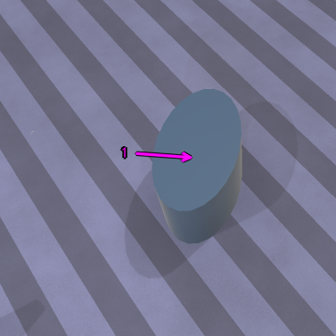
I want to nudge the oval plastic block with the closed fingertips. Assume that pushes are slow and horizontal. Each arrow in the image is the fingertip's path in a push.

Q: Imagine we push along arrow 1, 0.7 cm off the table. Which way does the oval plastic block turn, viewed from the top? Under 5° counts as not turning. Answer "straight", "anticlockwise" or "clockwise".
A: clockwise
